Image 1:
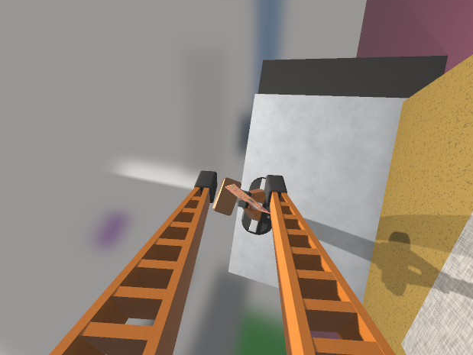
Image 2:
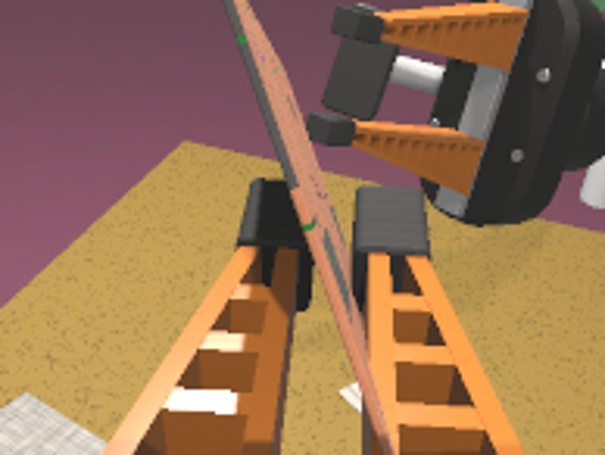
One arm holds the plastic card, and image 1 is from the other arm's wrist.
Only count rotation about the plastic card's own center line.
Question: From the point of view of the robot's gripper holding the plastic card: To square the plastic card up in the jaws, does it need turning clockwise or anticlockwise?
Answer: Clockwise
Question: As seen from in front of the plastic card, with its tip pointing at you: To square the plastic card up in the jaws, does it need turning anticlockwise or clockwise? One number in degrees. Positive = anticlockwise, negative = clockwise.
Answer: 23
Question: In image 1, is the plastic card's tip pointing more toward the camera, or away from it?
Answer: Toward
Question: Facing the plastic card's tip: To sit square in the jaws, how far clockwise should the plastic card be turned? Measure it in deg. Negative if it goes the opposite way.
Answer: -23
